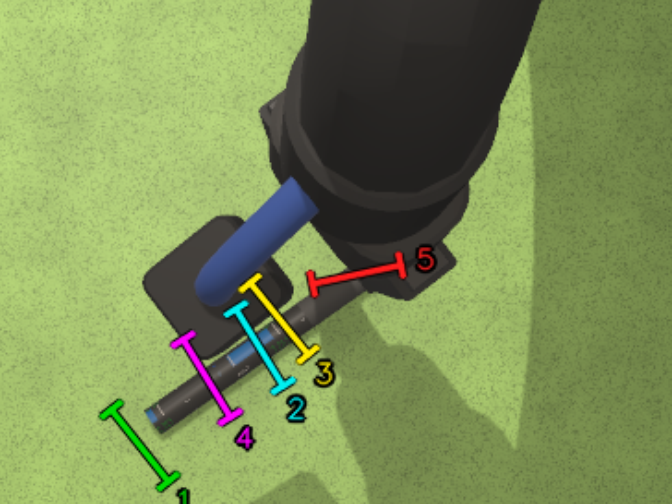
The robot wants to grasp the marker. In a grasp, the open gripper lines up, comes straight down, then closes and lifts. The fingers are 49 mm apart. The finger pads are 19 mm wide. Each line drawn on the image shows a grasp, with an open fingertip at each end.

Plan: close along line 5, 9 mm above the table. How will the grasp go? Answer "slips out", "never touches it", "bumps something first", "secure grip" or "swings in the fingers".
bumps something first
